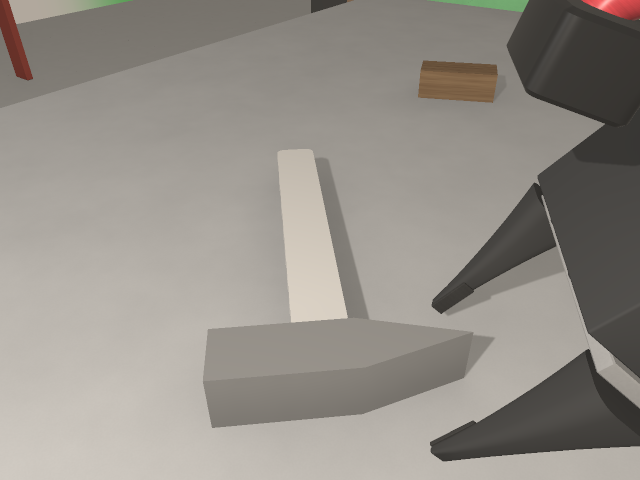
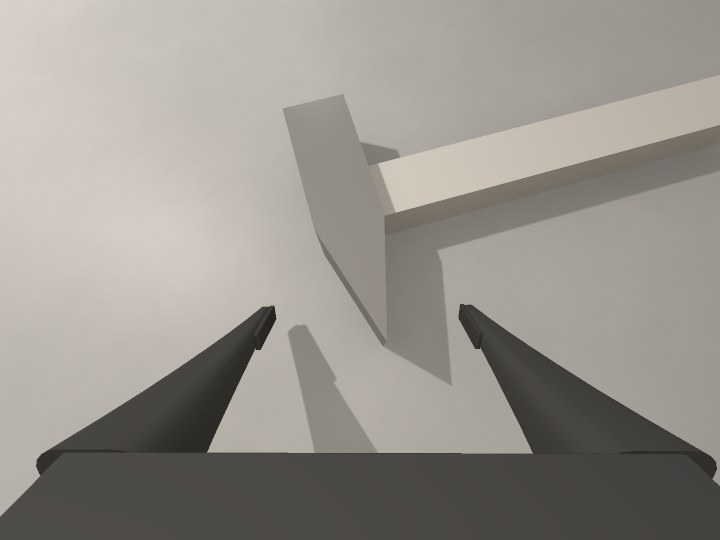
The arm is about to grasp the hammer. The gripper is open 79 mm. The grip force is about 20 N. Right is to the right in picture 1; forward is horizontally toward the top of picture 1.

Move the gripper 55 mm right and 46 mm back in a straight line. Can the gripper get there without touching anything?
Yes
